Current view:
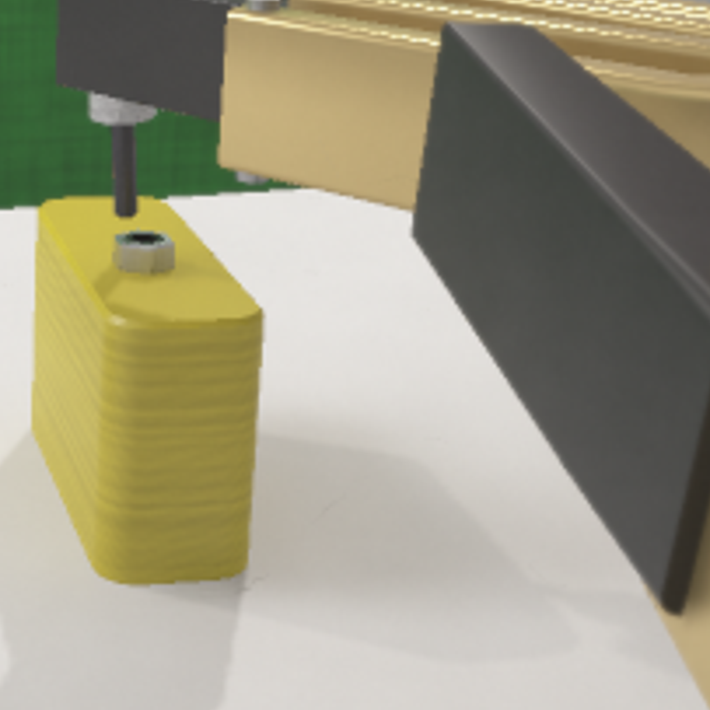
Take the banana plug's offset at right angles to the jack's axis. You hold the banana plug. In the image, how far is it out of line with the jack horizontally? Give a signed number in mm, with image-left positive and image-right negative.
+3 mm
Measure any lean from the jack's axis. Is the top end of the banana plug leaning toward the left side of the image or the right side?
Left side
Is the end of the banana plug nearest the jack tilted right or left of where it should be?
right
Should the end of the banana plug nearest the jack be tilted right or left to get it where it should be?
left
